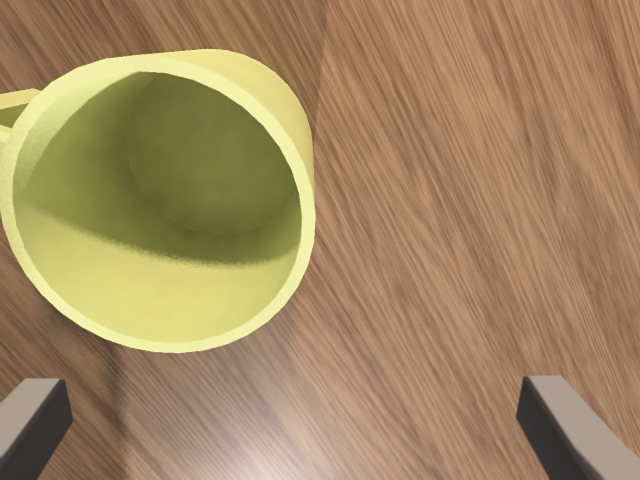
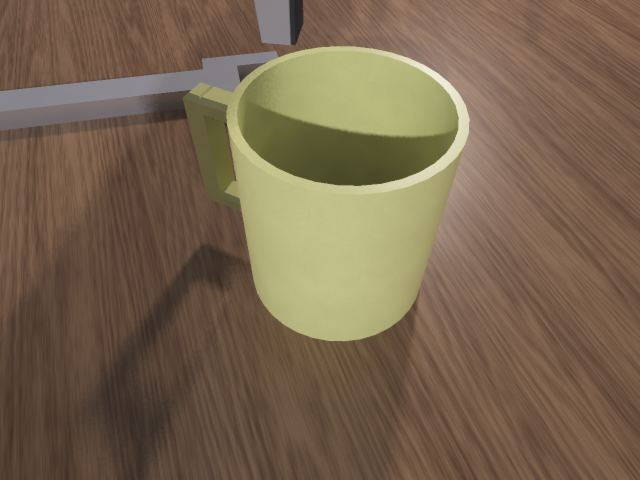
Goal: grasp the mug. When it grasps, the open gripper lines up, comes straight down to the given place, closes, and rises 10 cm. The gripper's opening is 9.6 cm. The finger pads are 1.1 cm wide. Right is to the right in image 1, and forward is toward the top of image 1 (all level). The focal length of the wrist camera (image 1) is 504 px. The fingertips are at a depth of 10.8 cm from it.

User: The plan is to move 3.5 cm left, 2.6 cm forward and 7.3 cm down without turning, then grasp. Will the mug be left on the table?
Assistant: No.

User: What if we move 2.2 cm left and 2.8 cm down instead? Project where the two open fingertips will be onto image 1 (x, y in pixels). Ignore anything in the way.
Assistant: (33, 329) and (396, 328)

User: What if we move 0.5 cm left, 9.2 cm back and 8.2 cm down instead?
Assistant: (181, 447) and (404, 445)
